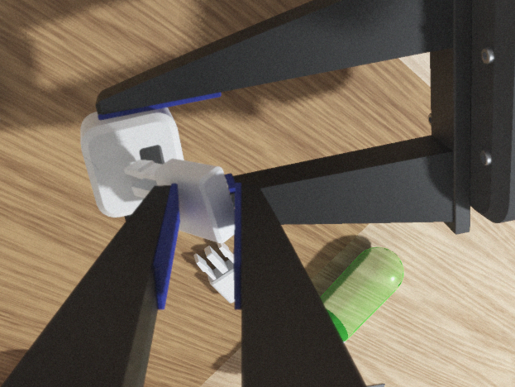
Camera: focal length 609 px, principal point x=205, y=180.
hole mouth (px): x=155, y=172
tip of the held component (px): x=139, y=185
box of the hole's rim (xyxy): [138, 143, 171, 200]
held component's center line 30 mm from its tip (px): x=202, y=201
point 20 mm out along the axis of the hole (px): x=163, y=197
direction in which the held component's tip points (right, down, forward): [-0.68, -0.14, 0.72]
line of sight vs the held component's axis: 38 deg
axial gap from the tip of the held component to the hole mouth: 0.0029 m
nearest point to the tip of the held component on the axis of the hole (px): x=156, y=175
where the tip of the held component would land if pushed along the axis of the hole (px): x=138, y=182

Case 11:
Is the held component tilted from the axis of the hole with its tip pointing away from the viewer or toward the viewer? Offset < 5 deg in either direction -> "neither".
neither

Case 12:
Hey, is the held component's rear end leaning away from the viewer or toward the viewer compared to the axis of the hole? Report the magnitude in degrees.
toward, 2 deg

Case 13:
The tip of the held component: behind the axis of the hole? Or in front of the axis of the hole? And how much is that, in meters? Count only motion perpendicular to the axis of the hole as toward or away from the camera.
behind, 0.0017 m

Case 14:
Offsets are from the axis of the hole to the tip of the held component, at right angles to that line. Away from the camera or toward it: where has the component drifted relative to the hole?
Away from it

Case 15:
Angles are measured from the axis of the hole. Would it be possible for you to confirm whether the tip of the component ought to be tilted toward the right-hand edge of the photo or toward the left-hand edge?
It ought to be tilted toward the right-hand edge.

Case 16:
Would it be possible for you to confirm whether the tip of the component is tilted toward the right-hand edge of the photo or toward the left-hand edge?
It is tilted toward the left-hand edge.

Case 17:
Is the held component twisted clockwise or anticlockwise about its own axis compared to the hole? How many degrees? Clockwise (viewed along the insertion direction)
anticlockwise, 7 deg

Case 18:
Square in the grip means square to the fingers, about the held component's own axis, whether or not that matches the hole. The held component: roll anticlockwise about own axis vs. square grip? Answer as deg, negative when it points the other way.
20

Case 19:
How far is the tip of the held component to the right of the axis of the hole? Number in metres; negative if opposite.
-0.0061

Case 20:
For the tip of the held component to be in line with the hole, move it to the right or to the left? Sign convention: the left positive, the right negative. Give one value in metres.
-0.0061
